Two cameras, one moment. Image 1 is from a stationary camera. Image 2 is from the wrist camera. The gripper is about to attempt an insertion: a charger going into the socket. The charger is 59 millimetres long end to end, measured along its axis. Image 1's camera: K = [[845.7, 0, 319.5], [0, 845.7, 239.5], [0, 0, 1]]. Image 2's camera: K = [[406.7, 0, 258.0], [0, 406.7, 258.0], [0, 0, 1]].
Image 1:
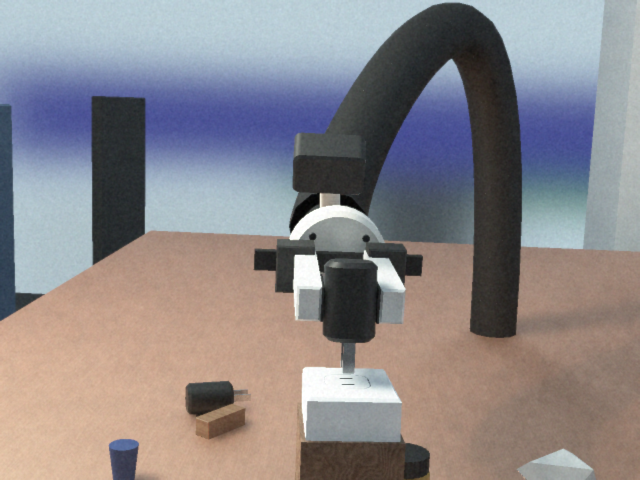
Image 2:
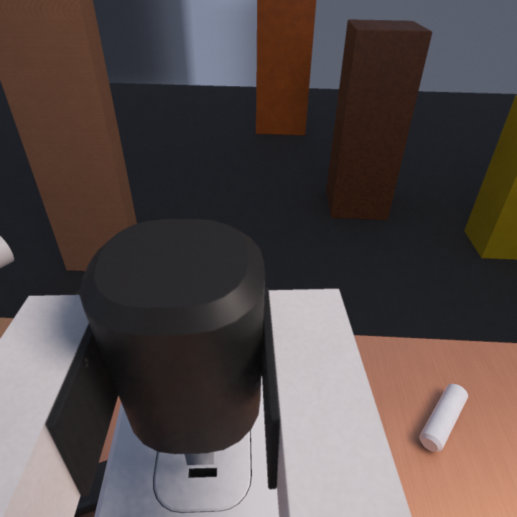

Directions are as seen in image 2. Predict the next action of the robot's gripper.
It's lined up and straight, so slide it straight in.
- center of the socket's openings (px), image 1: [347, 381]
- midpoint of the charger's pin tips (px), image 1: [347, 370]
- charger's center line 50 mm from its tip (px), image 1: [350, 277]
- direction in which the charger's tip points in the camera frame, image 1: [-0.03, 1.00, 0.08]
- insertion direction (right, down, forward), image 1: [-0.03, 1.00, 0.08]
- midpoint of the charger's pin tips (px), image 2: [202, 435]
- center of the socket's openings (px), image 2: [204, 446]
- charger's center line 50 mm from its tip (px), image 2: [179, 296]
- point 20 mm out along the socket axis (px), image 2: [198, 407]
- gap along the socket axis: 6.0 mm
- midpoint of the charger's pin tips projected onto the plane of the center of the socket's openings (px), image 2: [204, 446]
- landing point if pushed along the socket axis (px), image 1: [347, 381]
